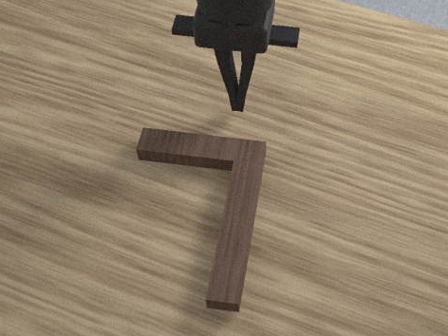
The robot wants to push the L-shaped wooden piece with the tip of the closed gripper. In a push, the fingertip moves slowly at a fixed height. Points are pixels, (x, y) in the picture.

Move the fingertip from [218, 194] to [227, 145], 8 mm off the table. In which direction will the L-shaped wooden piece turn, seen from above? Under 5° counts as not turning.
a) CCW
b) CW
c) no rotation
c

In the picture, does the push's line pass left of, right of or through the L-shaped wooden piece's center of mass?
Through it

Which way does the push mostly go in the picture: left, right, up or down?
up
